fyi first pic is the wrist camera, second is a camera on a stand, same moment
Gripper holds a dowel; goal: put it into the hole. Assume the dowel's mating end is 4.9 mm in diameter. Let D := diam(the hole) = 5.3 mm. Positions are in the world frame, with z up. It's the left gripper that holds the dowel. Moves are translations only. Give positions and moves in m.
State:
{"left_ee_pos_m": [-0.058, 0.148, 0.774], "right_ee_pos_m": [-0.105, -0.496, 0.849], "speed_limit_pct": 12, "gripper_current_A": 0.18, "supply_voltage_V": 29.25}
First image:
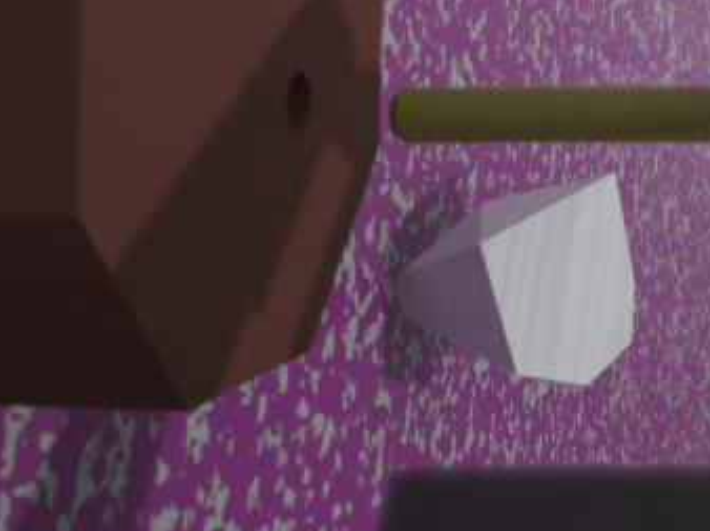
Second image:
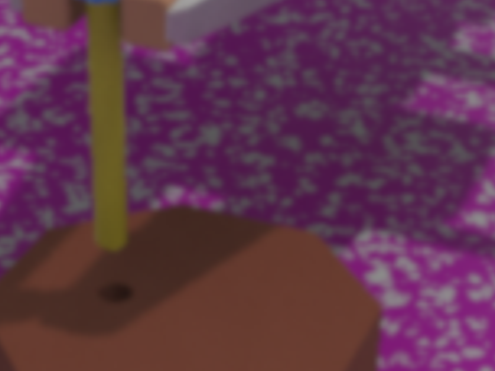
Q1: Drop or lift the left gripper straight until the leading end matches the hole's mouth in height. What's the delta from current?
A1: [0.000, 0.000, -0.008]

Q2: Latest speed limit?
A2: 12%

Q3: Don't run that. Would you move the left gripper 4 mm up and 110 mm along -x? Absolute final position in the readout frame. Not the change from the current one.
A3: [-0.168, 0.148, 0.778]
